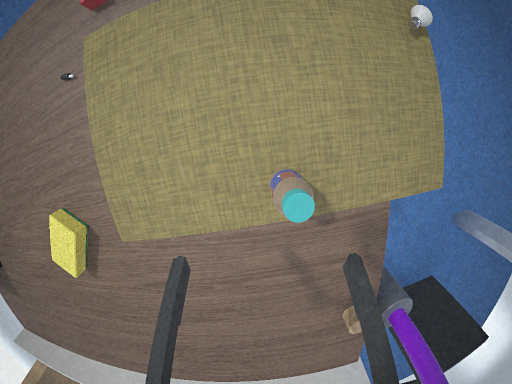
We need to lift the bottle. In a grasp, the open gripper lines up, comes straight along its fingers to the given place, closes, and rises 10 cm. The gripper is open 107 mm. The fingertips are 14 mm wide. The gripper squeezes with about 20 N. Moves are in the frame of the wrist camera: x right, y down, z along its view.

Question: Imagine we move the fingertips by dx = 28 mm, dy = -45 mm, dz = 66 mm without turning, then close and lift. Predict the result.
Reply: It's held firmly, and lifts cleanly.

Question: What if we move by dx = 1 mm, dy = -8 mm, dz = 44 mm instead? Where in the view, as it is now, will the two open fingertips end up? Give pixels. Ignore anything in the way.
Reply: (204, 238) and (327, 237)

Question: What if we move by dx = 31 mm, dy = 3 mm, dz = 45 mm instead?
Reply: (240, 250) and (356, 246)

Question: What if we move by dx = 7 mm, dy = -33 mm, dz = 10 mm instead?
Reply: (199, 213) and (350, 212)

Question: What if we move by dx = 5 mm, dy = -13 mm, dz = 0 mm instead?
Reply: (194, 244) and (353, 241)
